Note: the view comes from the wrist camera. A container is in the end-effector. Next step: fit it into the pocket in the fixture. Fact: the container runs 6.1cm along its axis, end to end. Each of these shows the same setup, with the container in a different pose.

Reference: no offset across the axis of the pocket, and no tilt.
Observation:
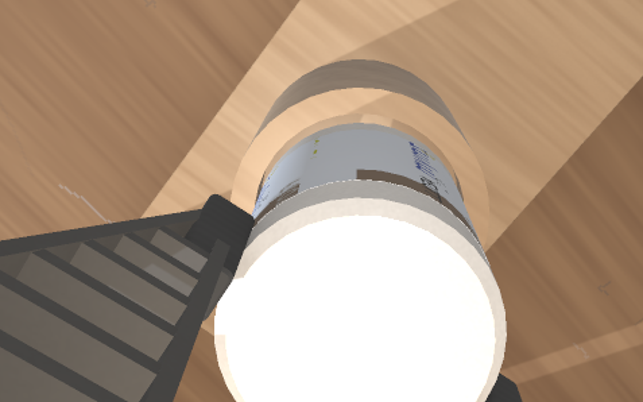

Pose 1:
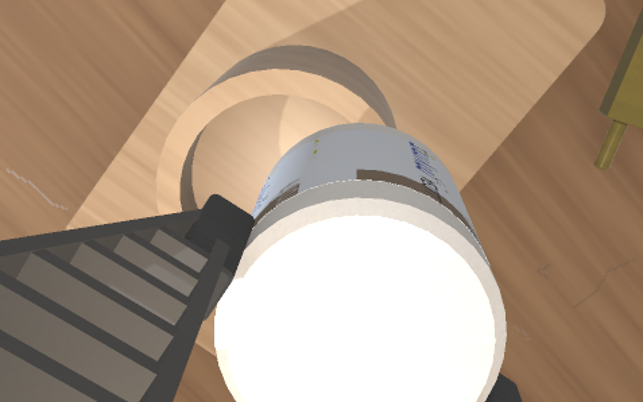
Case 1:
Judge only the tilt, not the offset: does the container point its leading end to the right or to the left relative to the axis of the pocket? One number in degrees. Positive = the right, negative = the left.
0

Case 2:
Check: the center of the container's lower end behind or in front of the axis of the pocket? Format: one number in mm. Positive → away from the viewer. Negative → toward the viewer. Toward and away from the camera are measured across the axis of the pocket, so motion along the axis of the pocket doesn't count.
0

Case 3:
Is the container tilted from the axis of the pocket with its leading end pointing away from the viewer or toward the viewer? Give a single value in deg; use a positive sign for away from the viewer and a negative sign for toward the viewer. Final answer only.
0
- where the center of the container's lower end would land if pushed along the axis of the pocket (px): (359, 210)
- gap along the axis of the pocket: 10 mm

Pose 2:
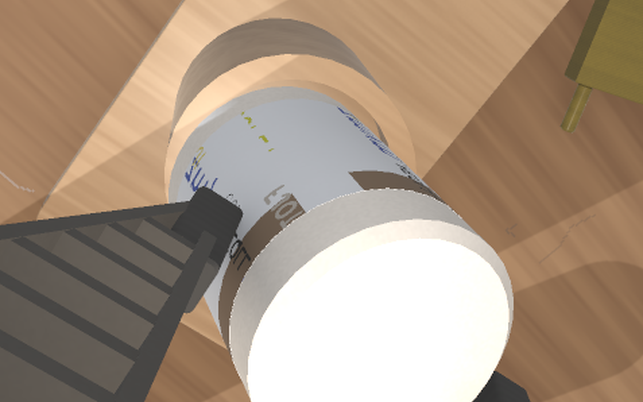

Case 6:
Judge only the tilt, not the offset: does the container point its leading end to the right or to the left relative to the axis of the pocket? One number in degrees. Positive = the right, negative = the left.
-12

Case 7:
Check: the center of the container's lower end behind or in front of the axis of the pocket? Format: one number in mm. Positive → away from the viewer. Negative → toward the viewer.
-5

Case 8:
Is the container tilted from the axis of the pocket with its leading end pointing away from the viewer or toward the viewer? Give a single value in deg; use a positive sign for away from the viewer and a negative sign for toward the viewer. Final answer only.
-9
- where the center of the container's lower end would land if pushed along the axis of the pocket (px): (269, 164)
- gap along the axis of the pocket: 15 mm

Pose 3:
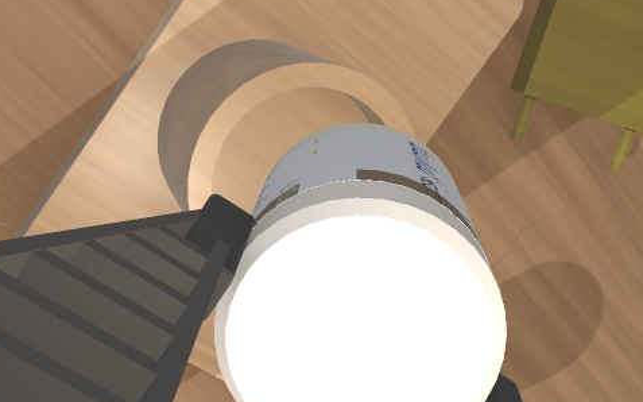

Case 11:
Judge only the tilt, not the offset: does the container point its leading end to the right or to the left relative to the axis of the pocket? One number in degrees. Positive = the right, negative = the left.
20

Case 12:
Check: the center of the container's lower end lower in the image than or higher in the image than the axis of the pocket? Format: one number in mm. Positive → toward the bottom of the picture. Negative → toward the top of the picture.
3
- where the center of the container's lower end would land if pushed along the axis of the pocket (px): (329, 198)
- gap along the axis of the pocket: 21 mm

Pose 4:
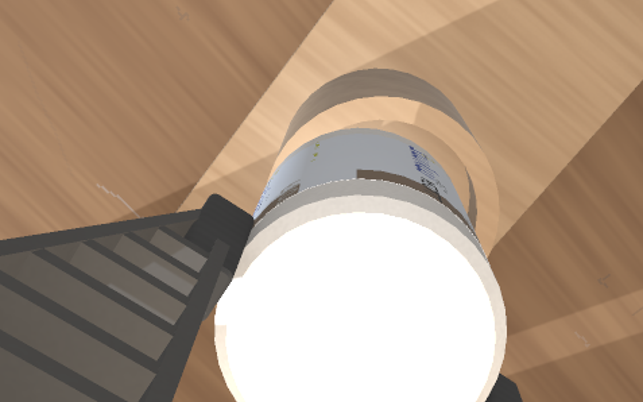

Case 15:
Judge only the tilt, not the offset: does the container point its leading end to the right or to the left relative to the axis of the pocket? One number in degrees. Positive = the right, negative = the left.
0

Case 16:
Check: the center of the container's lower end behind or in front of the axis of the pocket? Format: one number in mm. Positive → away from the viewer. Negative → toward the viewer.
-4

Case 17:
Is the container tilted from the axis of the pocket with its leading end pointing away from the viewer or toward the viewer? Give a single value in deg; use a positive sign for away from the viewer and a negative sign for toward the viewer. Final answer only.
1
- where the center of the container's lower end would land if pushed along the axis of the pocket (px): (359, 201)
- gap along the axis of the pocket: 22 mm

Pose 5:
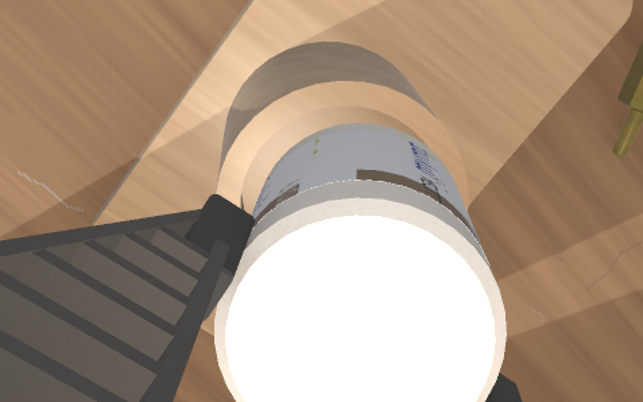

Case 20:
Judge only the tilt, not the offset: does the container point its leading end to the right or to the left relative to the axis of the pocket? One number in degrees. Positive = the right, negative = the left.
5

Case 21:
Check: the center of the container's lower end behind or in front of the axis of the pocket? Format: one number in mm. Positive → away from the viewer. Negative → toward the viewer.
1

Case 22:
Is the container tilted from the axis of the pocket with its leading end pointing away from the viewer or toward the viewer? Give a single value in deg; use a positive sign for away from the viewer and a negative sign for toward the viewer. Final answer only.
5
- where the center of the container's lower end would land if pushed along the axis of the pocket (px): (355, 210)
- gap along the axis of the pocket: 8 mm

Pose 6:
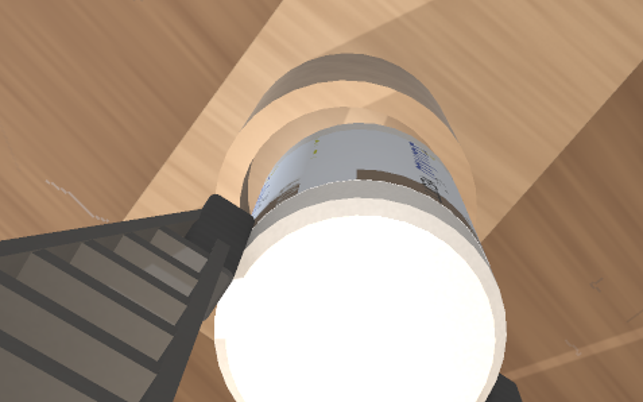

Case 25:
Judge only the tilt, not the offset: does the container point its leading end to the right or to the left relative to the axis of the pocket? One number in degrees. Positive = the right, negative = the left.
0

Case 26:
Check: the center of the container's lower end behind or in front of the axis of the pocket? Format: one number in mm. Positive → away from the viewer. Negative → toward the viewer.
2

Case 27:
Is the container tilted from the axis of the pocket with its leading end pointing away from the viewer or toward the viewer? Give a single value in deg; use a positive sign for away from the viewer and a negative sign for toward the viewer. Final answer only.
0
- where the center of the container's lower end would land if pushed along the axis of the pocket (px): (359, 221)
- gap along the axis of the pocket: 2 mm

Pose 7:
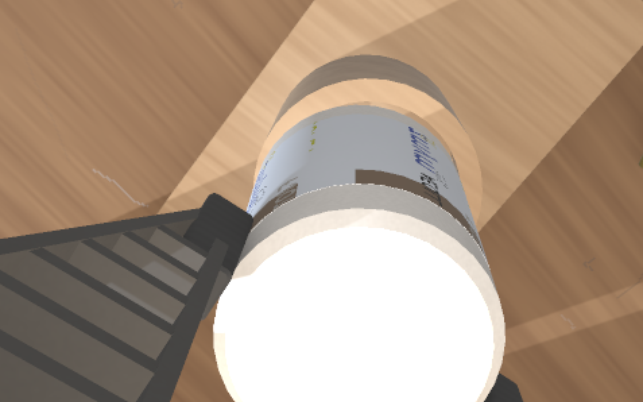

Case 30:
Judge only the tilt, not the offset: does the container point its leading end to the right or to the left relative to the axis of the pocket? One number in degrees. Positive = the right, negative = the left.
0

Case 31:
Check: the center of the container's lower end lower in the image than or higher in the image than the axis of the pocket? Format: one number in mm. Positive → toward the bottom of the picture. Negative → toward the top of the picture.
-6

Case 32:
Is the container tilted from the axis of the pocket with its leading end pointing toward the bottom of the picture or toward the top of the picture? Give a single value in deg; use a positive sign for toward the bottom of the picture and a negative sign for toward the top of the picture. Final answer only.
-5
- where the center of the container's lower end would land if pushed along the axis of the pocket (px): (358, 171)
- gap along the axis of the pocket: 30 mm
